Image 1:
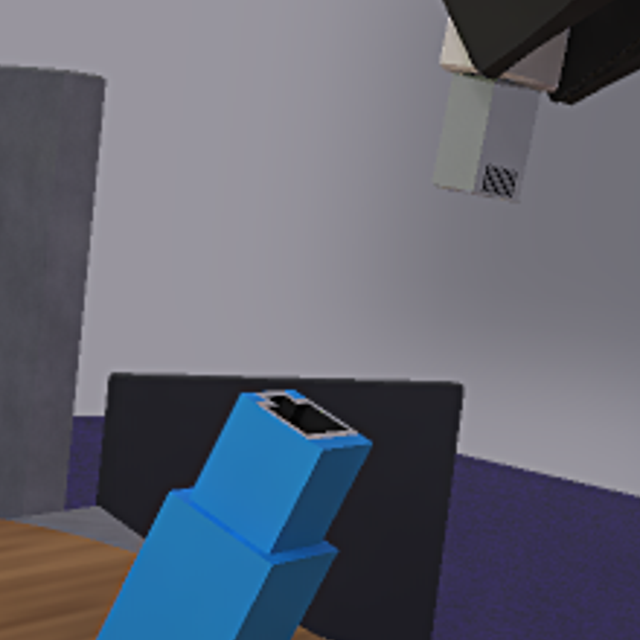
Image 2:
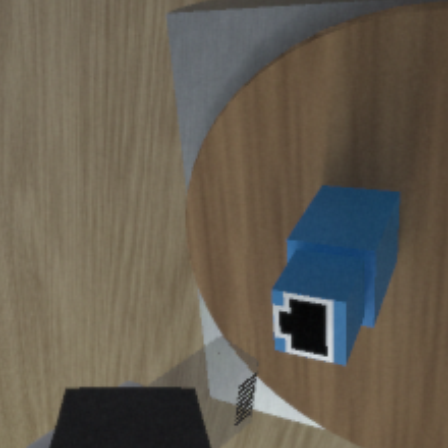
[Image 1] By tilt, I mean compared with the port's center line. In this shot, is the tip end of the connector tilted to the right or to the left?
It's tilted to the right.
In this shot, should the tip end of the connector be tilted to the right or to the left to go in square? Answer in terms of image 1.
It should be tilted to the left.
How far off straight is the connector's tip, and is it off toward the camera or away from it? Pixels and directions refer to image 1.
9°, toward the camera
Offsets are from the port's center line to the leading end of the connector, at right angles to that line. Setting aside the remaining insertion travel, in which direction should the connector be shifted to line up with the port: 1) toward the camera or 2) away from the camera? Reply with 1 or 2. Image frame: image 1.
1
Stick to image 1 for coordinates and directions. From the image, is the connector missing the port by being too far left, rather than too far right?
No
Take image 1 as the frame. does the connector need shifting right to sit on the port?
no
